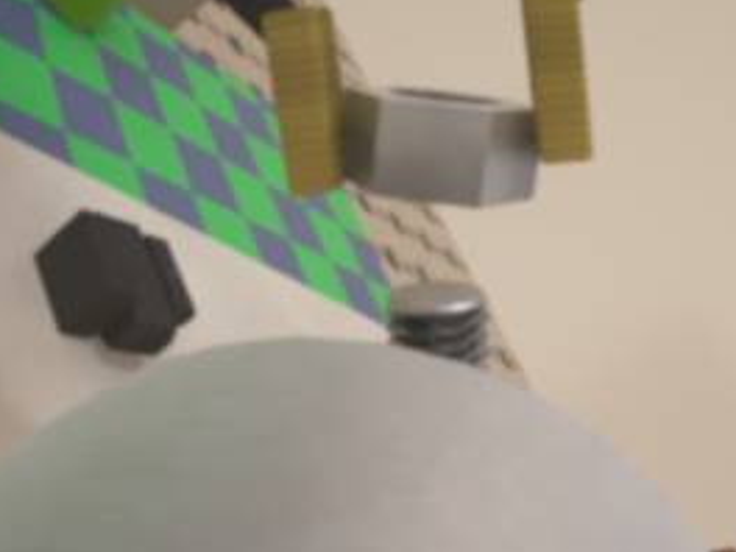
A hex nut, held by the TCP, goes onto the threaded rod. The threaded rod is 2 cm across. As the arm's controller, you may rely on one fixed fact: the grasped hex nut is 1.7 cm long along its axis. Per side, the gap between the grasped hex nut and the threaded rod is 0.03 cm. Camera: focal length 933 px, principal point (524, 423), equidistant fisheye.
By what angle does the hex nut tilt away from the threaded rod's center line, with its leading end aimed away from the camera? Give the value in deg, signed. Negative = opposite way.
1
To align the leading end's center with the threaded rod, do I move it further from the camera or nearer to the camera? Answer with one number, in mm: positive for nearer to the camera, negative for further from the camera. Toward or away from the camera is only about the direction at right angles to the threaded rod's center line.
3
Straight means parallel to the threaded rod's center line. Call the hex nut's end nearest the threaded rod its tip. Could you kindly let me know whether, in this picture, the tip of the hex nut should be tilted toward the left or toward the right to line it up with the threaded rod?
The tip should be tilted toward the right.
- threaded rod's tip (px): (435, 293)
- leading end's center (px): (433, 187)
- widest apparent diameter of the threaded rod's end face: 96 px
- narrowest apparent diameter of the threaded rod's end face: 26 px
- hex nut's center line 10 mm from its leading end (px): (440, 134)
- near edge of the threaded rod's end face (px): (436, 307)
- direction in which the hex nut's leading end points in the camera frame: [-0.14, 0.90, 0.41]
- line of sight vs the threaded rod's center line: 74 degrees
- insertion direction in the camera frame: [0.00, 0.91, 0.41]
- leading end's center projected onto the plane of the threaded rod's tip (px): (436, 289)
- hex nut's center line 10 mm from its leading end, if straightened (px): (432, 133)
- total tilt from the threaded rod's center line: 8 degrees
